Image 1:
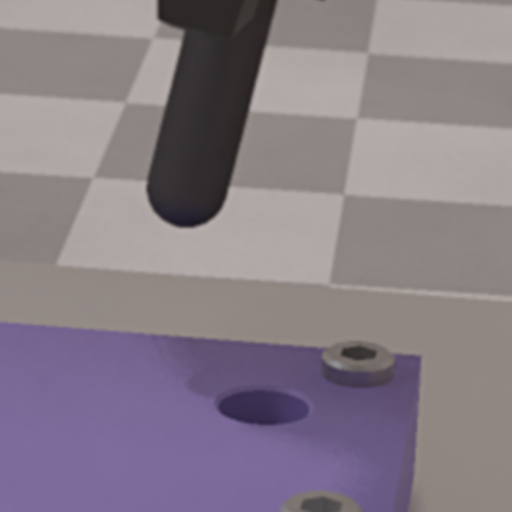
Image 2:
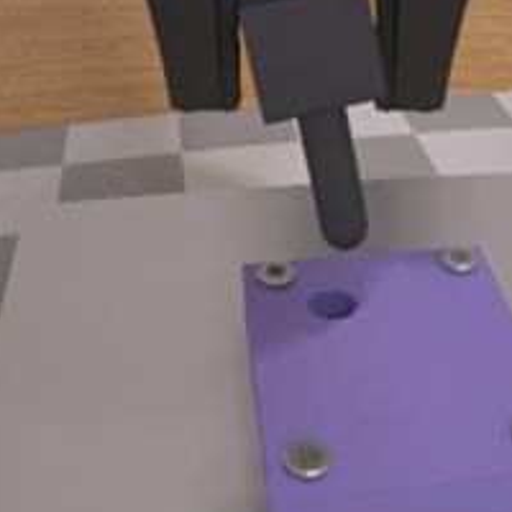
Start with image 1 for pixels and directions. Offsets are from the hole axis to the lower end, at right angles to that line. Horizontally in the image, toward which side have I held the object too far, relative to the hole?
The left.
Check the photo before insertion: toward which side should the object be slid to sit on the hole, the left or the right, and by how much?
The right, 8.1 mm
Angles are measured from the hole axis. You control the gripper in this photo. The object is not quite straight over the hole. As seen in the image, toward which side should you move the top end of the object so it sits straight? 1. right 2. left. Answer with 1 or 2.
2
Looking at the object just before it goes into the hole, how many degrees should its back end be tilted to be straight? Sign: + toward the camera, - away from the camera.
+9°
